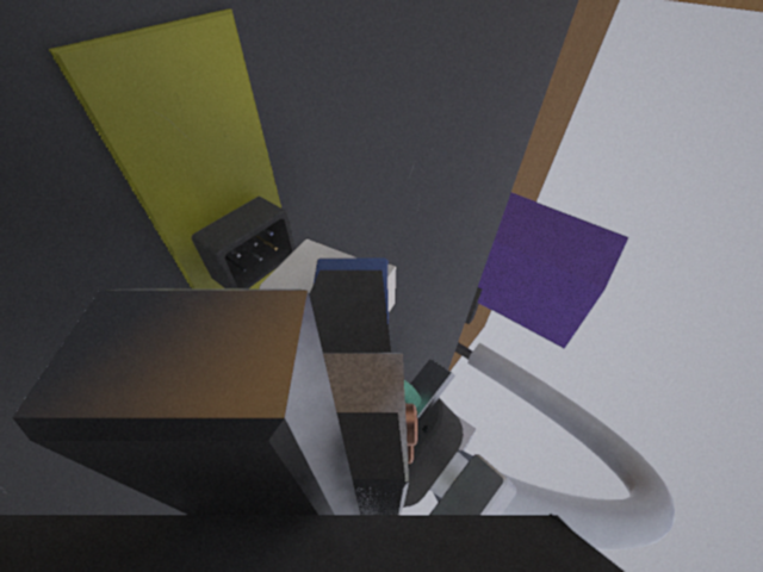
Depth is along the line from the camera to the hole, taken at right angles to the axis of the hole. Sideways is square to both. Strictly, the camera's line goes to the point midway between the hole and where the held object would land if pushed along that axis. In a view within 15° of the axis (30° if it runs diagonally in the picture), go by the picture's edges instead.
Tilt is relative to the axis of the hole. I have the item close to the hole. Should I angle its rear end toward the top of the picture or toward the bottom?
Bottom
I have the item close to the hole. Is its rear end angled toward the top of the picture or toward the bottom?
Top
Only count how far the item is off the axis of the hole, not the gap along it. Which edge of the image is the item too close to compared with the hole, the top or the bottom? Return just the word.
bottom
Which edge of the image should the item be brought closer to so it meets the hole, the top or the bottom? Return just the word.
top
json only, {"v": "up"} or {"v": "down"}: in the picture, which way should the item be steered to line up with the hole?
{"v": "up"}
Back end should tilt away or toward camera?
toward
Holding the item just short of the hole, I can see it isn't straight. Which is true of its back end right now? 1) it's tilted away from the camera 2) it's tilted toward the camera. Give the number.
1
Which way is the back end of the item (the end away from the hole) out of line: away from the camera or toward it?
Away from the camera
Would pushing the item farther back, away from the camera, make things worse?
No
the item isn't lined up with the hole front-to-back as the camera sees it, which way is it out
forward, toward the camera
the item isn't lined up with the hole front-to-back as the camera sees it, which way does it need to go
back, away from the camera
